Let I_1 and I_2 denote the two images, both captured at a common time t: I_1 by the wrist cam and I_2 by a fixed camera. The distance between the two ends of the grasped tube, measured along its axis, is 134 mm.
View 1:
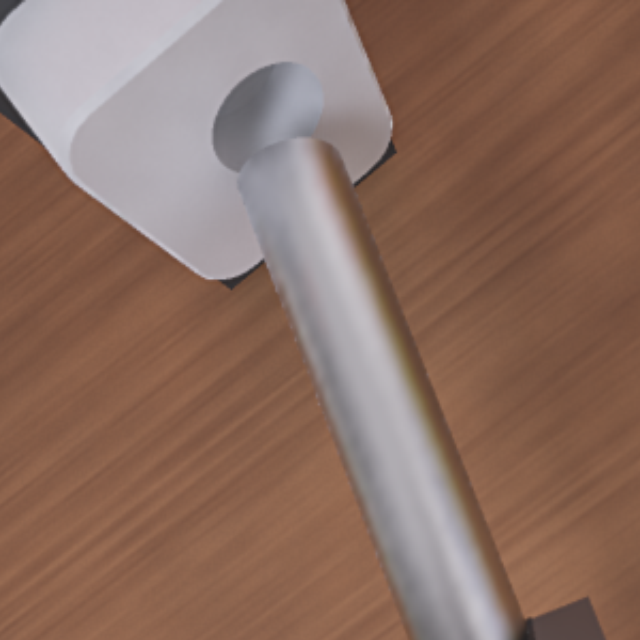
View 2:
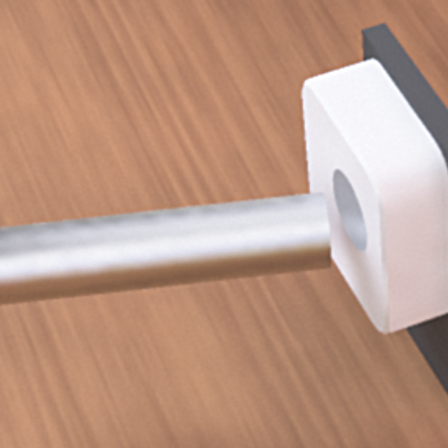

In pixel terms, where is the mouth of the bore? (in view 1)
(269, 121)

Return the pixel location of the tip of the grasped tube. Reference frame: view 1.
(291, 176)

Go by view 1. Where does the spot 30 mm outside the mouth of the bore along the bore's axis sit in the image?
(387, 269)

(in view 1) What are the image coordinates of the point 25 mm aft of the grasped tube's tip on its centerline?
(345, 316)

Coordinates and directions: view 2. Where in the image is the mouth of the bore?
(349, 210)

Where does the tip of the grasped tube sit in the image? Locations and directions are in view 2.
(327, 230)

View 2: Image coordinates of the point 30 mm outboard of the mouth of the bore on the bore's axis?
(224, 252)

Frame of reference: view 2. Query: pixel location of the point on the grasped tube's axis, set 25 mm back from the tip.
(216, 242)

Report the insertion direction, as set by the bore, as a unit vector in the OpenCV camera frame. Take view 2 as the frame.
[0.91, -0.30, 0.30]

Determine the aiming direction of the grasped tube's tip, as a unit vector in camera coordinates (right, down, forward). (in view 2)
[0.99, -0.10, 0.11]

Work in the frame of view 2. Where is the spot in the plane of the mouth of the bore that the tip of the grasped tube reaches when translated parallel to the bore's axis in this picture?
(346, 223)

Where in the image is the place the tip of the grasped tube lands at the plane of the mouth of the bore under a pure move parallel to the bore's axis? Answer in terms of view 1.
(273, 153)

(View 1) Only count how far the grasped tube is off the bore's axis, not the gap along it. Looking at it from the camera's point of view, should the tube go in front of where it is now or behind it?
front

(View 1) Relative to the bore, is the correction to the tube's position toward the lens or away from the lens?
Toward the lens

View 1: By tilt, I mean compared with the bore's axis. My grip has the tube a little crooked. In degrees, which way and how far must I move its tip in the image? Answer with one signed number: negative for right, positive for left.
16°

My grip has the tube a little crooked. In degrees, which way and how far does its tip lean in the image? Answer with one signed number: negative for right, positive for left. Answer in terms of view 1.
-16°

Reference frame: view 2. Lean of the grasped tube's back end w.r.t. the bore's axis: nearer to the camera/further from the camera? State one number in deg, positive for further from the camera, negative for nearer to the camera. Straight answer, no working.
11
